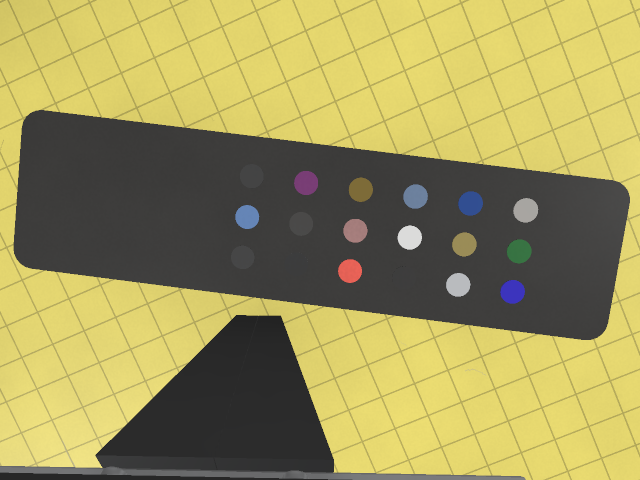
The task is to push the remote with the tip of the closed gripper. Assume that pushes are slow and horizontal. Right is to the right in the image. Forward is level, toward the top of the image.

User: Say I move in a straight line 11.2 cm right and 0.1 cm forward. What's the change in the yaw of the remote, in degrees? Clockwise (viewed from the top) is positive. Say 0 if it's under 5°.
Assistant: 0
